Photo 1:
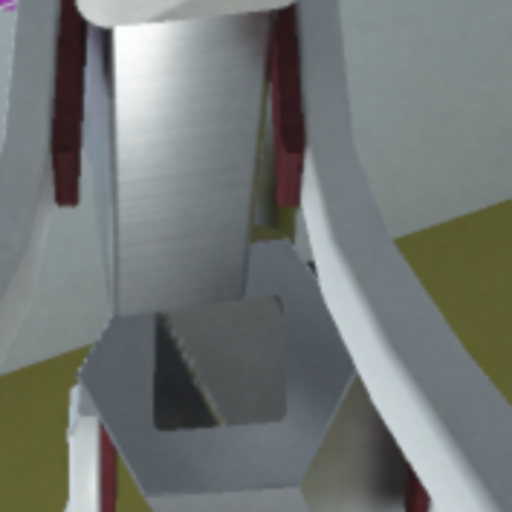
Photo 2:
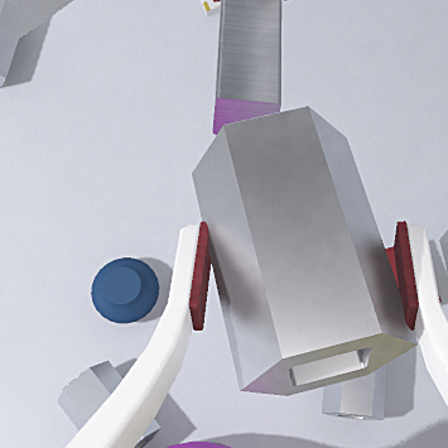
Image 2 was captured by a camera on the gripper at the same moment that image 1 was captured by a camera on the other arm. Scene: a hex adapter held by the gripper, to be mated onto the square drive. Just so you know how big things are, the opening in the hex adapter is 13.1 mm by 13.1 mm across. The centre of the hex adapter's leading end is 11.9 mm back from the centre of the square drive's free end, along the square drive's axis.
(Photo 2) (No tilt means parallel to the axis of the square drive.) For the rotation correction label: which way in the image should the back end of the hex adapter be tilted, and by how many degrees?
Left, 14°
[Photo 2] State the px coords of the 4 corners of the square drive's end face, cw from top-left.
(215, 97), (281, 103), (273, 139), (212, 134)
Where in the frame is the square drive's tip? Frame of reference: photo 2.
(245, 119)
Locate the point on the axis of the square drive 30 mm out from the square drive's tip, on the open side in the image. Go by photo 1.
(164, 381)
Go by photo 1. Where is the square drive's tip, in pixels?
(168, 247)
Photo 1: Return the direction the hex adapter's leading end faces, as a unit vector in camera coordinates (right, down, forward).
[-0.23, -0.61, -0.76]
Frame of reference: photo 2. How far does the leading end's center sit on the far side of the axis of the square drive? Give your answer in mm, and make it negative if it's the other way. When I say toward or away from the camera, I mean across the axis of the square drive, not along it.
-6.3
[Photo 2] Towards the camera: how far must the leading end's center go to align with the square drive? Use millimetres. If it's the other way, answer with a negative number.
-6.3
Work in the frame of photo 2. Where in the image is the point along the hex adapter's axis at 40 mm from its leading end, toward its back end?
(328, 361)
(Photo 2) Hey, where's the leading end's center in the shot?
(269, 154)
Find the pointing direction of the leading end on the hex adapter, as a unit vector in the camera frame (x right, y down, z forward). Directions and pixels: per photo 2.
[-0.25, -0.87, 0.42]
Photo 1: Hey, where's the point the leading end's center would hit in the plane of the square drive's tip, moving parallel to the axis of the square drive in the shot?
(224, 305)
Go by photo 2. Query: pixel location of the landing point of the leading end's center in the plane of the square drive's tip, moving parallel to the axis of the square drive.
(270, 101)
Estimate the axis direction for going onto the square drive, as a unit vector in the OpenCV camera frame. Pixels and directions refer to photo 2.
[0.00, -0.90, 0.44]
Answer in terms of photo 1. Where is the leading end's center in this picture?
(219, 361)
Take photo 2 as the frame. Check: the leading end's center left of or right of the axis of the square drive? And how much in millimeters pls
right, 4.7 mm
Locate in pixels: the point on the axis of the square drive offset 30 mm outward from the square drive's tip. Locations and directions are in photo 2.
(241, 257)
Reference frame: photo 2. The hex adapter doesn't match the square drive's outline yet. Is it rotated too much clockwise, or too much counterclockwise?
It's rotated too much counterclockwise.
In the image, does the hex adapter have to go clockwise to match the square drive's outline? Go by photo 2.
Yes.
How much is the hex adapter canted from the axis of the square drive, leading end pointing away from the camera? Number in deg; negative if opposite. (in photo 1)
-2
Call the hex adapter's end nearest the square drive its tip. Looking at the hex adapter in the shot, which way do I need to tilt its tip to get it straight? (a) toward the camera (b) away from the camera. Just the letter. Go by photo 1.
b
